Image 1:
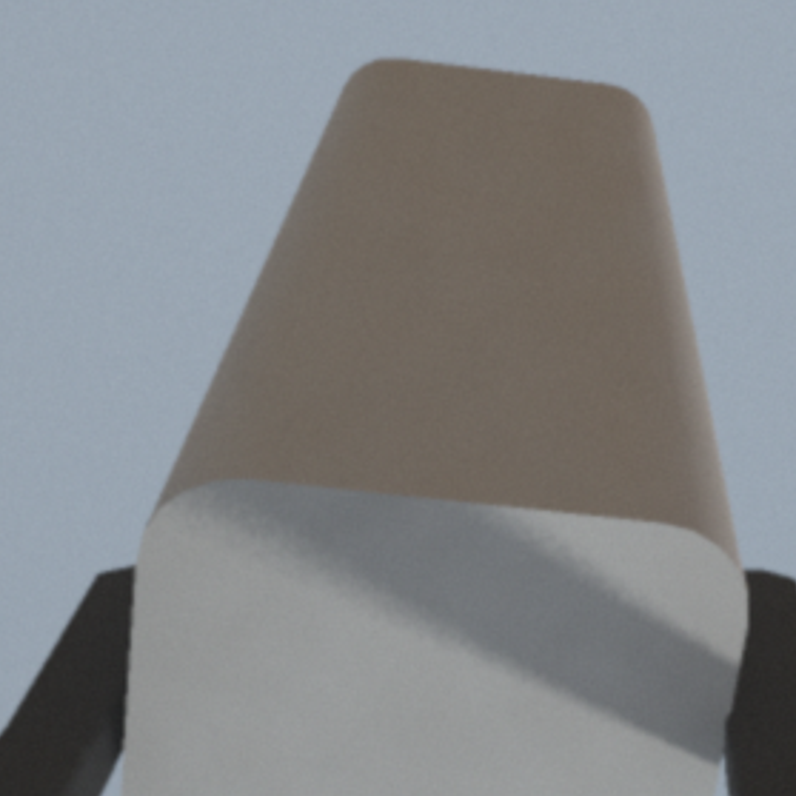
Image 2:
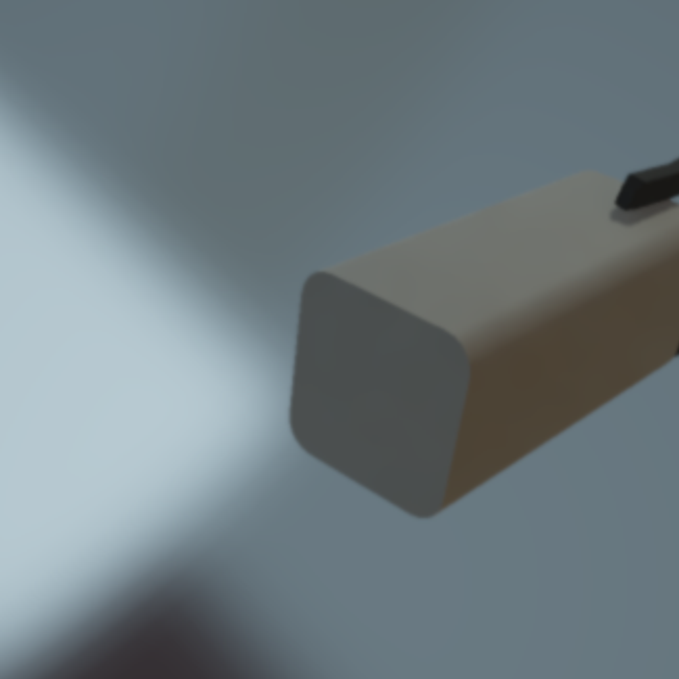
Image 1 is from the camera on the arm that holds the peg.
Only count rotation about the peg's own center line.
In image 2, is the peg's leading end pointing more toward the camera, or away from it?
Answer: toward

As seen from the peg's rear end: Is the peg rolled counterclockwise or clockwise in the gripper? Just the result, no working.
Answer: clockwise

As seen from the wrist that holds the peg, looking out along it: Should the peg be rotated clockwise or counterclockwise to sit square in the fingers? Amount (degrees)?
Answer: counterclockwise, 8 degrees

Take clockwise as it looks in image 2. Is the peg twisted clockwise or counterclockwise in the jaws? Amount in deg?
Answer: counterclockwise, 8 degrees

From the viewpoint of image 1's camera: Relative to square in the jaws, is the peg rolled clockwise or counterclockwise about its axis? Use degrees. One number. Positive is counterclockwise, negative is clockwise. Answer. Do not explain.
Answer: -8
